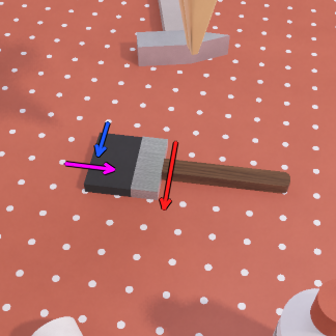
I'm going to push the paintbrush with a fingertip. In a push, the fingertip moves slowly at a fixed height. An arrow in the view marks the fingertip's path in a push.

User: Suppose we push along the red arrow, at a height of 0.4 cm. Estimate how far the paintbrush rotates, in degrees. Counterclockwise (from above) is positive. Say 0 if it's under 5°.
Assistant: -37
